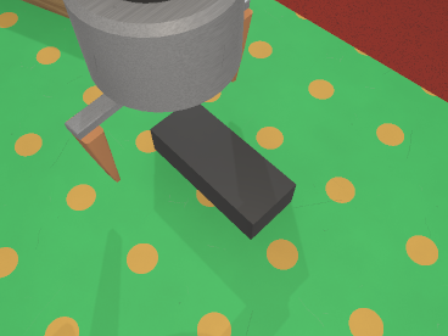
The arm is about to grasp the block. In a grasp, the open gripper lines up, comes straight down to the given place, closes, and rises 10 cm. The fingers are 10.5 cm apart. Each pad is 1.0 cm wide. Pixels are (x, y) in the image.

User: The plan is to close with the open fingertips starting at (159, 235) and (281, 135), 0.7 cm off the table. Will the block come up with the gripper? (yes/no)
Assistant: yes
